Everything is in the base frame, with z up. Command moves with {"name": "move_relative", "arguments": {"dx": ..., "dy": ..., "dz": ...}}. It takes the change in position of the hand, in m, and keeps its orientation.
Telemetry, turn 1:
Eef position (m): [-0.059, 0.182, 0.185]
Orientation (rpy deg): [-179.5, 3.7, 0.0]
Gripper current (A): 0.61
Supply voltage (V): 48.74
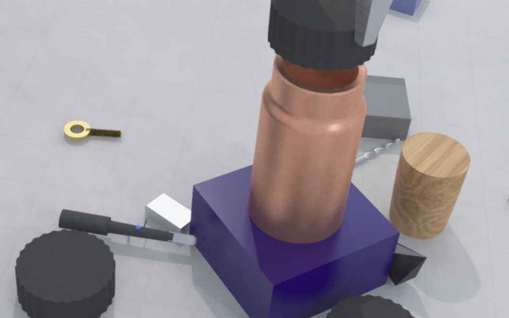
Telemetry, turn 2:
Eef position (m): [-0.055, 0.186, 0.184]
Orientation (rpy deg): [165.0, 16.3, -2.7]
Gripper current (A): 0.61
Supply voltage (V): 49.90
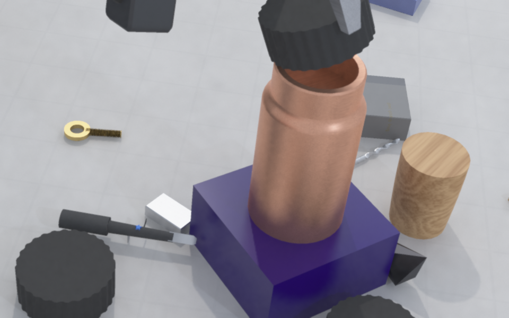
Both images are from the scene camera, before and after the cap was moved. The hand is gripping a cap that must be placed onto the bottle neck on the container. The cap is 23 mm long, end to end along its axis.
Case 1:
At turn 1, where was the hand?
[-0.059, 0.182, 0.185]
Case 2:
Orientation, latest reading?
[165.0, 16.3, -2.7]
